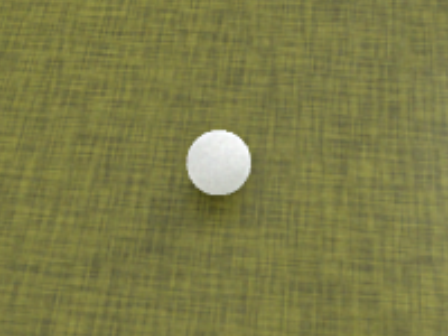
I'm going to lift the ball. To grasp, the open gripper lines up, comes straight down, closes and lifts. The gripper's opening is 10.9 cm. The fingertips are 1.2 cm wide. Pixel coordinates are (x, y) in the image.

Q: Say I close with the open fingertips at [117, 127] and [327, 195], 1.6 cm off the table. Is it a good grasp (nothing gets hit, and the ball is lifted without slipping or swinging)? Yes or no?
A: Yes
